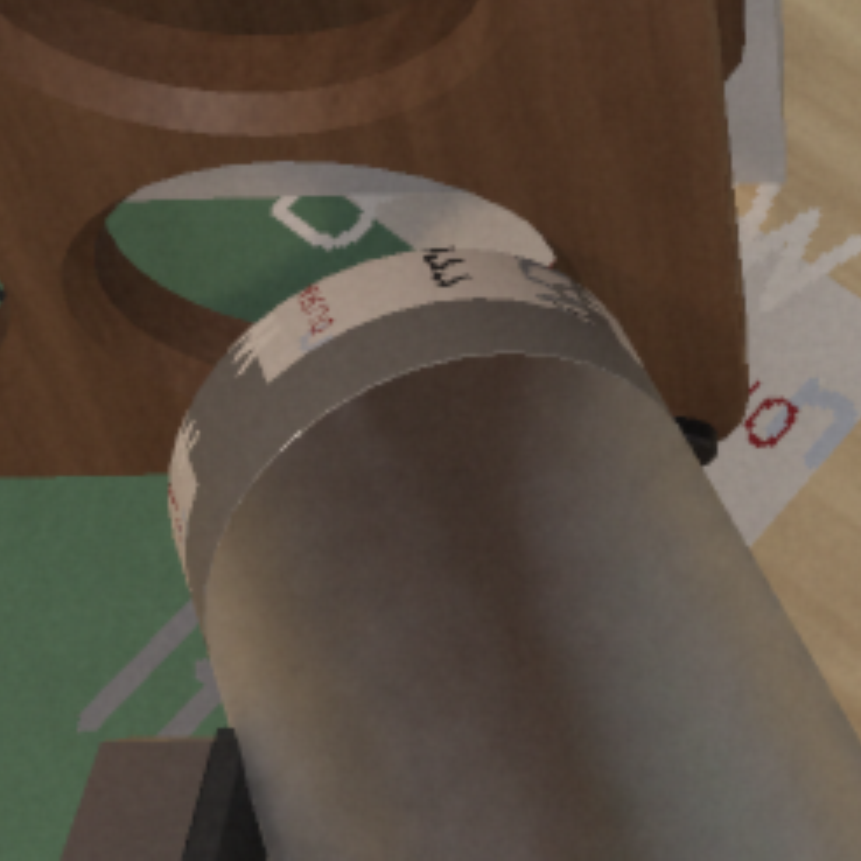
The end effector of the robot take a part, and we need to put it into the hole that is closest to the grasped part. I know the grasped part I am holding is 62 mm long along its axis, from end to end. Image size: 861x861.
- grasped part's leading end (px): (411, 455)
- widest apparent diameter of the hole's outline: 469 px
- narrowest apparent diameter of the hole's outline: 231 px
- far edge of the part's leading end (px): (427, 644)
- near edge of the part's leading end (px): (393, 251)
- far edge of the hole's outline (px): (319, 410)
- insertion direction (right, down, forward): [0.02, -0.79, 0.61]
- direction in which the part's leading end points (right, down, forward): [-0.32, -0.42, 0.85]
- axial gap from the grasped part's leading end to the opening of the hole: 13.8 mm
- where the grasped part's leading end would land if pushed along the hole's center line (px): (424, 276)
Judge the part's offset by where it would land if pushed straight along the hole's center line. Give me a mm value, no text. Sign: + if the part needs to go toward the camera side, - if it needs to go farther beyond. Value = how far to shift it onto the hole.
-4.7
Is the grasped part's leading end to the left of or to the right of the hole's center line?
right
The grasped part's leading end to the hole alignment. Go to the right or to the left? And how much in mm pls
left, 6.8 mm
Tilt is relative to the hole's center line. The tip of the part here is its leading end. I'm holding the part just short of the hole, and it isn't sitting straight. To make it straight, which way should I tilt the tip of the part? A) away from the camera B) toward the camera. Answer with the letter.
B
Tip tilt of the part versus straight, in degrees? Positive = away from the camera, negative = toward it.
+28°
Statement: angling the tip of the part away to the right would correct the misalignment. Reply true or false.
true
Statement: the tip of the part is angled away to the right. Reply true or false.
false
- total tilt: 32 deg
